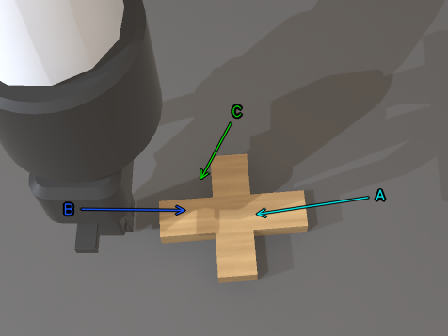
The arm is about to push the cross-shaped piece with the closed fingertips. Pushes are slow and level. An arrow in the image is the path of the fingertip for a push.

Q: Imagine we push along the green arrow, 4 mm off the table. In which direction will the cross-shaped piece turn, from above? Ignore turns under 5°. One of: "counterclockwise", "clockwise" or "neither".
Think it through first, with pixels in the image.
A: The push goes from [230, 123] to [201, 178].
In the image, it goes mostly down.
The center of mass is at [233, 216].
The push's line passes left of the center of mass.
Pushing down, left of the center of mass, turns it counterclockwise.
Answer: counterclockwise
